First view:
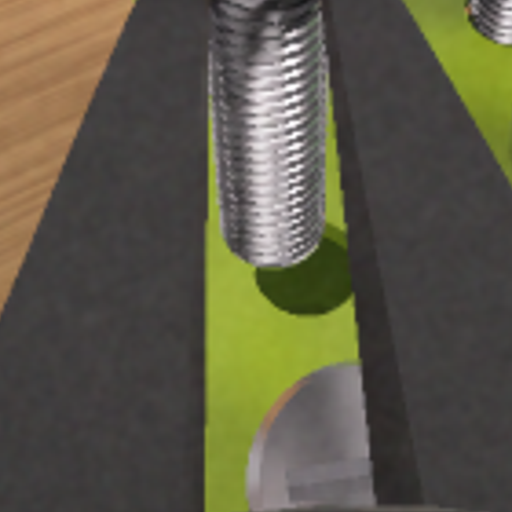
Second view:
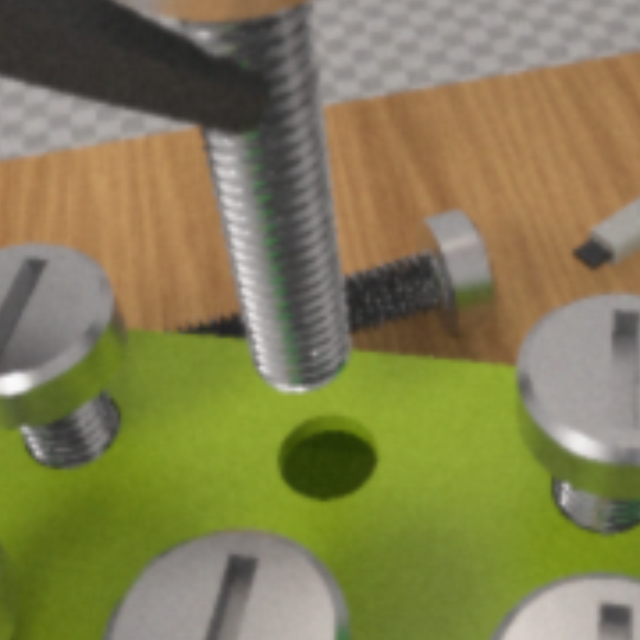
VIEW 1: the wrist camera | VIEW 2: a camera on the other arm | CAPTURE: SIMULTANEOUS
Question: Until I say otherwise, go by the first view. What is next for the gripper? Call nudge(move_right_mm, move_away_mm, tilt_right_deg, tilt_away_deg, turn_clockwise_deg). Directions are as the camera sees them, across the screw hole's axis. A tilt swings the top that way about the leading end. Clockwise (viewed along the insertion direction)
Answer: nudge(5.3, 4.3, 1, -1, 0)
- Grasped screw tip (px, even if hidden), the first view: [272, 223]
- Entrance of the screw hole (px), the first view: [307, 266]
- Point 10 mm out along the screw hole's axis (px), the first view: [307, 233]
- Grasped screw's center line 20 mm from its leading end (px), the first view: [270, 145]
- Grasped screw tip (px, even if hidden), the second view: [302, 355]
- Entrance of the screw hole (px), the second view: [327, 456]
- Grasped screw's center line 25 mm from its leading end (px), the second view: [283, 247]
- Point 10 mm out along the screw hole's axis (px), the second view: [321, 423]
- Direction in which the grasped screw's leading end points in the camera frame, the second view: [0.04, 0.64, 0.76]
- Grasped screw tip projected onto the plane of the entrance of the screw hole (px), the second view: [315, 425]
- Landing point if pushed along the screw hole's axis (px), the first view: [273, 290]
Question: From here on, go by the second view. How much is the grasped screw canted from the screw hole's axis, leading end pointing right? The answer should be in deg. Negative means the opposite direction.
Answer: -1
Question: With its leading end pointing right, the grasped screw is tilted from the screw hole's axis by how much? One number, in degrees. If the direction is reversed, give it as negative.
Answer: -1
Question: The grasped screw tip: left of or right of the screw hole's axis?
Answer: Left
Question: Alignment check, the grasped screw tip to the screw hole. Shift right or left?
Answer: Right
